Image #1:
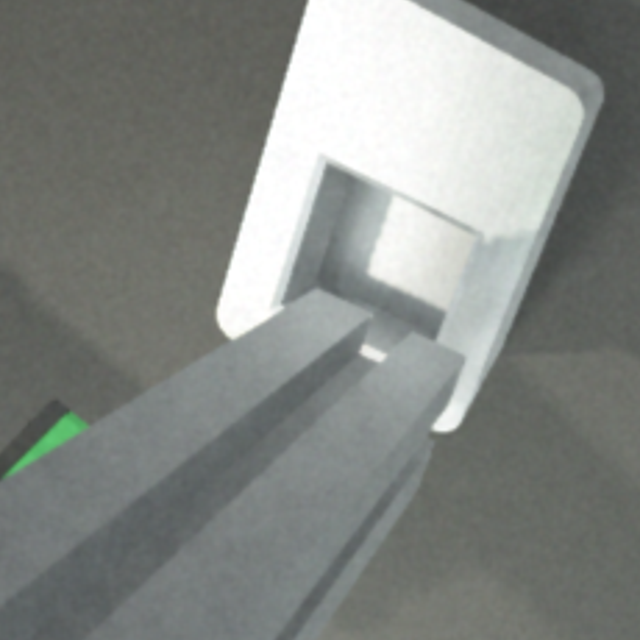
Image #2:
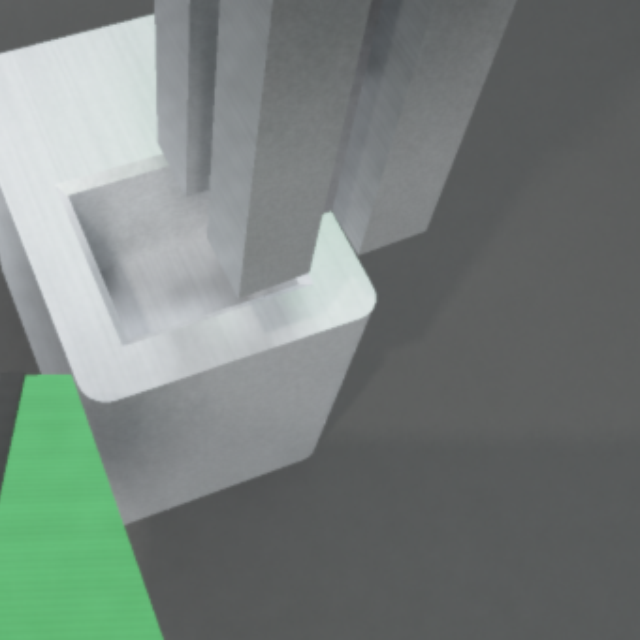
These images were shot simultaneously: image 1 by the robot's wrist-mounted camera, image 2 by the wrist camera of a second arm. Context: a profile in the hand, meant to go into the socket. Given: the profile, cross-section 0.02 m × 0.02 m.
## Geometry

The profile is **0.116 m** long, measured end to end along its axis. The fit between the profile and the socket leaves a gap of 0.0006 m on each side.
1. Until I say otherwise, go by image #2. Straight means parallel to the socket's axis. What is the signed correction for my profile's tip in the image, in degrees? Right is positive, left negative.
-2°

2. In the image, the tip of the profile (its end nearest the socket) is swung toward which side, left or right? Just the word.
right

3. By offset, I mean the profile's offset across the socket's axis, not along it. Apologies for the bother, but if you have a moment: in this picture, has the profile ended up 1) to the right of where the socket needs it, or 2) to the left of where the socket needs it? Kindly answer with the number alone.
1

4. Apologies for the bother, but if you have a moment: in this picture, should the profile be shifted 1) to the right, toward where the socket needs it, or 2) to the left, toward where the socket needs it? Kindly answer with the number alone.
2

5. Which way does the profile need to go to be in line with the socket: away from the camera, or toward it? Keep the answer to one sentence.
It needs to go away from the camera.
